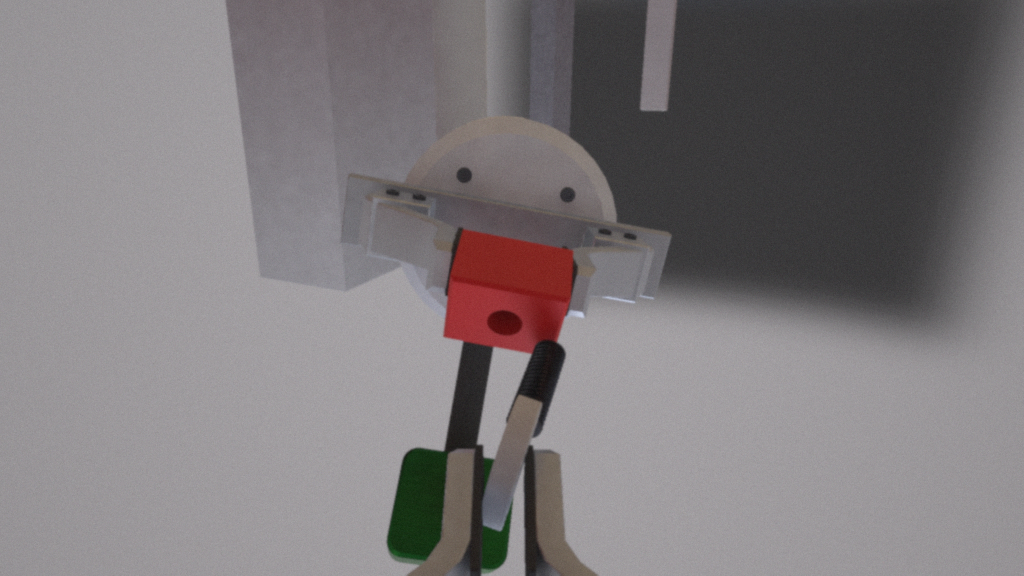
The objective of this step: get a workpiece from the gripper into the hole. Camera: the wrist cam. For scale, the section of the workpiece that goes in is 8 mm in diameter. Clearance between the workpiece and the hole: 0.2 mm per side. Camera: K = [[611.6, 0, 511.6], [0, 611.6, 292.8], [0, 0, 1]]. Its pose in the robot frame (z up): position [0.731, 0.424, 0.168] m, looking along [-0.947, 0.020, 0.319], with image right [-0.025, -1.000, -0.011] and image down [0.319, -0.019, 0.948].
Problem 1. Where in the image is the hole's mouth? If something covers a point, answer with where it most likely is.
[504, 323]

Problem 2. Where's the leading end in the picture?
[550, 351]

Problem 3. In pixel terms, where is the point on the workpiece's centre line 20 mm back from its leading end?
[528, 413]

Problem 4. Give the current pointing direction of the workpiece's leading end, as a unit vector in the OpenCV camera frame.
[0.28, -0.58, 0.76]

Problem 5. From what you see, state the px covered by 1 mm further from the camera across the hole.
3.0

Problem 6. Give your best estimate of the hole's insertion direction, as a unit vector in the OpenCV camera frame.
[0.11, -0.67, 0.73]

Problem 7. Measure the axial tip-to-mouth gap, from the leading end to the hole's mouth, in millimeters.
2

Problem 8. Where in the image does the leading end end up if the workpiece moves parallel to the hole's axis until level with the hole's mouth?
[550, 346]

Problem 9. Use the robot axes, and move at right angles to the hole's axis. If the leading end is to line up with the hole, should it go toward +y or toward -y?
+y

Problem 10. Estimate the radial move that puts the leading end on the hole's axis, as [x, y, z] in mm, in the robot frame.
[1.8, 11.0, -6.4]

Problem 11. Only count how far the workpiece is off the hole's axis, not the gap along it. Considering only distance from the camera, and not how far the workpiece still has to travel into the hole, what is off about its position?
It is too far from the camera

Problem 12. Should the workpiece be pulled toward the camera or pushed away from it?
pulled

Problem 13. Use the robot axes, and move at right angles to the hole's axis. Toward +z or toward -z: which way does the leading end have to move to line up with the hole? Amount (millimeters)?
6 mm -z

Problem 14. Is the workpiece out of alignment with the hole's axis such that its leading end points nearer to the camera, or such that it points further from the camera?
Further

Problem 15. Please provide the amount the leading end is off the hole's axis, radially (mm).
13
